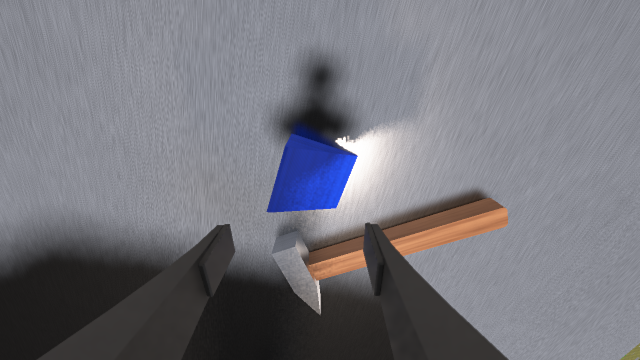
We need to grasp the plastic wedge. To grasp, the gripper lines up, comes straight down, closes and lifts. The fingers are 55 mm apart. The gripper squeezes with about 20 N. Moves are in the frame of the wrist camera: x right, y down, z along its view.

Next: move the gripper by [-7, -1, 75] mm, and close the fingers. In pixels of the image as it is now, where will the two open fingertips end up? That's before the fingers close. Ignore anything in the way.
[261, 211] and [335, 210]

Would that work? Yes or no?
No

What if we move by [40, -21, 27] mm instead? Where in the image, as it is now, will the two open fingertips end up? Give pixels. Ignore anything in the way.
[326, 185] and [429, 184]

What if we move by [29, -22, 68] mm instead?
[309, 182] and [386, 182]

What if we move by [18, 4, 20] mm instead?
[283, 235] and [391, 234]

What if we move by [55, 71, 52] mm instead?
[348, 326] and [434, 326]

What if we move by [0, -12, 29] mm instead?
[252, 203] and [353, 202]

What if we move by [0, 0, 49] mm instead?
[262, 218] and [348, 217]

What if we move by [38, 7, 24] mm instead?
[322, 240] and [427, 239]

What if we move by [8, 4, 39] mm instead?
[272, 228] and [365, 227]
